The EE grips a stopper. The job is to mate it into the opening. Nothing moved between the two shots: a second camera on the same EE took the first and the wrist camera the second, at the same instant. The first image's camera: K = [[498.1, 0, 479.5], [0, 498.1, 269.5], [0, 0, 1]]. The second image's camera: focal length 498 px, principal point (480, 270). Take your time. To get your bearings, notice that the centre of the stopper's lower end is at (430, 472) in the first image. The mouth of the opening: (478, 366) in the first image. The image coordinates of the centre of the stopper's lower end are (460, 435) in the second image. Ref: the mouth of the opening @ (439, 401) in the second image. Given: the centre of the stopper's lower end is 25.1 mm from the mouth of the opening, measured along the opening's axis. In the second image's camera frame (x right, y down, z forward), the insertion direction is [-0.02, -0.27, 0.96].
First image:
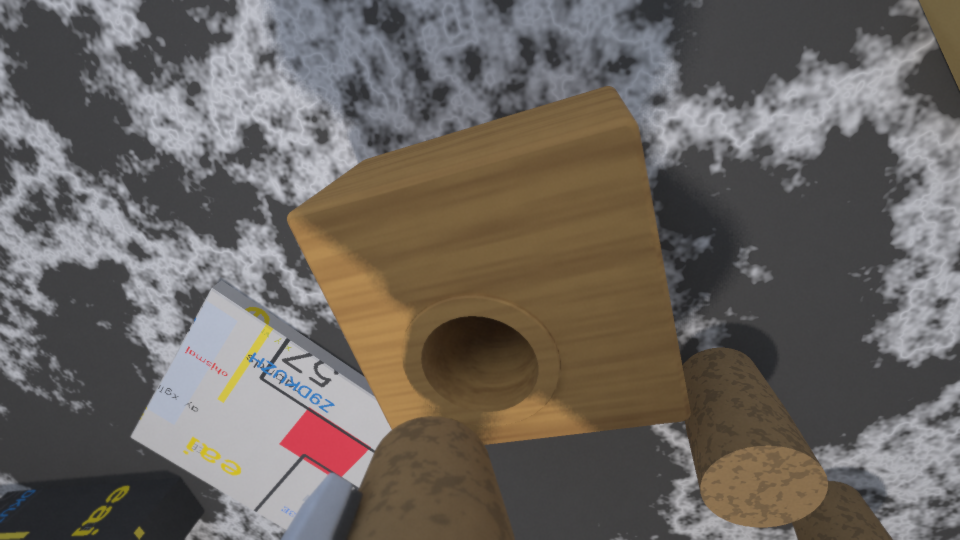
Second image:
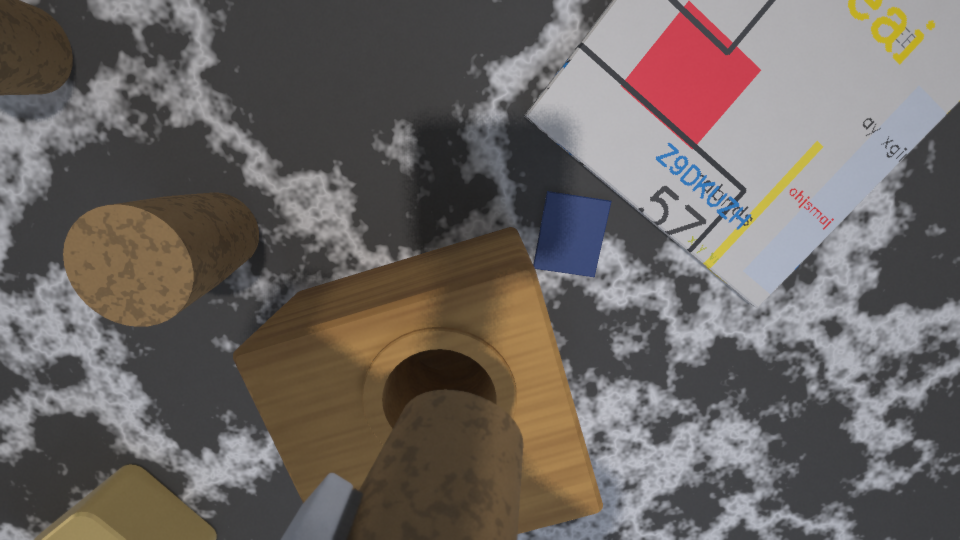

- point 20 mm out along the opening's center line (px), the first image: (463, 428)
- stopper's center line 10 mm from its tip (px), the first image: (429, 504)
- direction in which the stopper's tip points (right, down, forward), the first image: [-0.07, -0.17, 0.98]
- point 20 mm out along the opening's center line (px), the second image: (433, 452)
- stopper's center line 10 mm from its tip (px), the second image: (447, 481)
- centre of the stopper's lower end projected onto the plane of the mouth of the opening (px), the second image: (463, 373)
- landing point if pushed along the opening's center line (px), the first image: (455, 389)
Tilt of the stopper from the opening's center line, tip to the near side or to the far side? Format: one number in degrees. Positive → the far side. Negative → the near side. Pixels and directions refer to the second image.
-18.6
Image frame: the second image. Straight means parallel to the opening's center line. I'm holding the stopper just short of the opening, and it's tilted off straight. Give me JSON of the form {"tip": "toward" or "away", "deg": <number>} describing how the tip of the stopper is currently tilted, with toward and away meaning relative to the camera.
{"tip": "toward", "deg": 18.6}
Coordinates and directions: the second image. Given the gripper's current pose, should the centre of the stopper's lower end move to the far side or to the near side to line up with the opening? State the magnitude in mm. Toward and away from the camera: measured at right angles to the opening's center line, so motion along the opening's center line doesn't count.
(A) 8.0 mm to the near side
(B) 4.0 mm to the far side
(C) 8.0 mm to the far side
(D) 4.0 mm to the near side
C
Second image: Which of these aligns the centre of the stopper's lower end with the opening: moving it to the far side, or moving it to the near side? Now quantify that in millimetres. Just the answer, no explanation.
8.0 mm to the far side
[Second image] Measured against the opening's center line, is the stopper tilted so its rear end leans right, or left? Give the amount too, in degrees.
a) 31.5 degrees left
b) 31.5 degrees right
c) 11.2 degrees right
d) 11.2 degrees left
d
